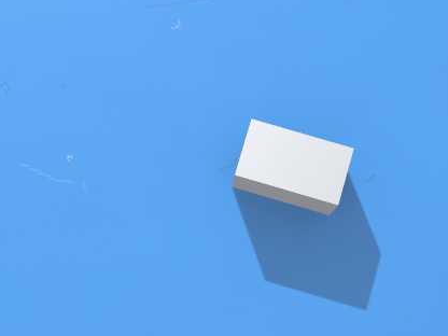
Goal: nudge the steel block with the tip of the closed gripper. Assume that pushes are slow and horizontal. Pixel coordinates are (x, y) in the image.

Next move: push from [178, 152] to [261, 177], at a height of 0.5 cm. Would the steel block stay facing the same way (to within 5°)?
No.
